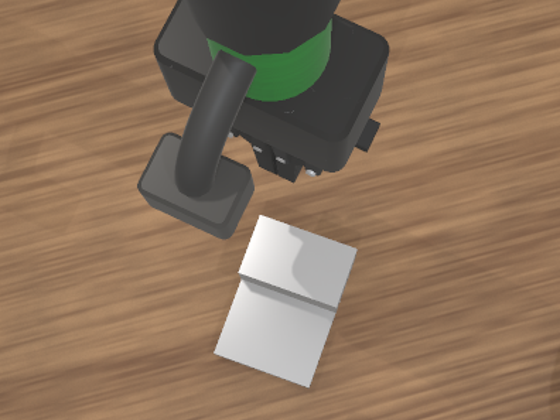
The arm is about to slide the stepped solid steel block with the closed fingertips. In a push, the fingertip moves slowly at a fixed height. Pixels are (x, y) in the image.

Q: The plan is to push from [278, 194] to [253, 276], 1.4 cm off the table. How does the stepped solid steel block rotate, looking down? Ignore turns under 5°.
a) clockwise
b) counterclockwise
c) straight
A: b

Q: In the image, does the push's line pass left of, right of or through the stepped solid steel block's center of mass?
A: Left of it

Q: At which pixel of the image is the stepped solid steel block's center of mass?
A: [292, 284]

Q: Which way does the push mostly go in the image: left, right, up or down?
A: down
